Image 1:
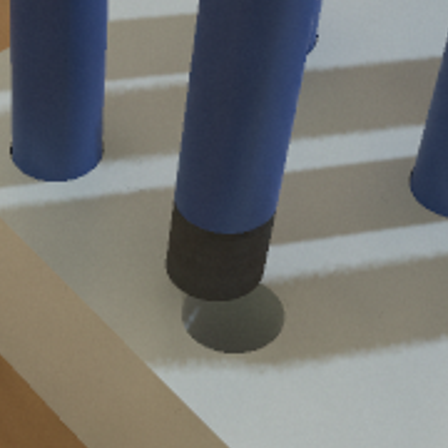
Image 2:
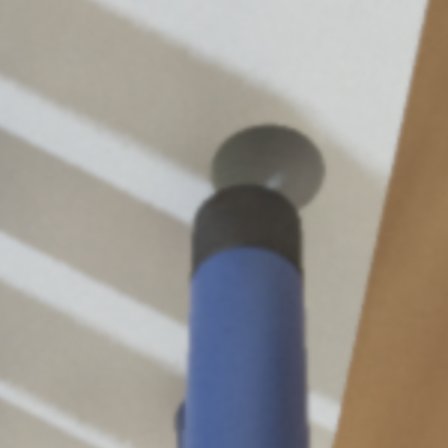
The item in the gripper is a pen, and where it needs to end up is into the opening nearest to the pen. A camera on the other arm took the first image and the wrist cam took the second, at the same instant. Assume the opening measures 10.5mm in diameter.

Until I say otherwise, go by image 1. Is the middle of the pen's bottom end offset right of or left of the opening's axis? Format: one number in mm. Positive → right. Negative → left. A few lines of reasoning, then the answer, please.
Leading end at (213, 272), opening at (232, 314)
Gap along the axis ≈ 1.3 mm
Pushed straight in, it lands at (212, 280)
Its miss has a component of 24.6 px left
Scale that way ≈ 9.85 px/mm
Offset = 24.6 / 9.85 = 2.5 mm
Answer: -2.5
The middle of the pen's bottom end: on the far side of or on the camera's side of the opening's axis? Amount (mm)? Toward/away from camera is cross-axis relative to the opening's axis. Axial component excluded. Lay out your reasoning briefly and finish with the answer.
Image 1: leading end at (213, 272), opening at (232, 314)
Image 2: leading end at (247, 222), opening at (267, 172)
Let g be the gap along the axis, d the offset away from image 1's camera, and s the offset to the right in image 1
s ≈ -2.5 mm
In image 1 it looks 4.1 mm out along the axis: 0.67 g + 0.75 d + 0.01 s = 4.1
In image 2 it looks -2.2 mm across the axis (right is positive): -0.83 d - 0.56 s = -2.2
Solving: g = 1.3 mm, d = 4.3 mm
Answer: 4.3 mm to the far side
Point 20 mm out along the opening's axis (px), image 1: (254, 169)
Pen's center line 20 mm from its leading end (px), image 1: (238, 122)
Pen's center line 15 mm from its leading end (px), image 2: (247, 326)
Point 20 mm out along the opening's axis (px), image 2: (277, 311)
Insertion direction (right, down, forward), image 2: [-0.03, -0.62, 0.79]
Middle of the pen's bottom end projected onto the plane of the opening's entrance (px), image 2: (246, 214)
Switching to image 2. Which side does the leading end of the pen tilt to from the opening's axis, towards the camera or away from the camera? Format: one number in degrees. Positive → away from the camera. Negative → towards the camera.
0
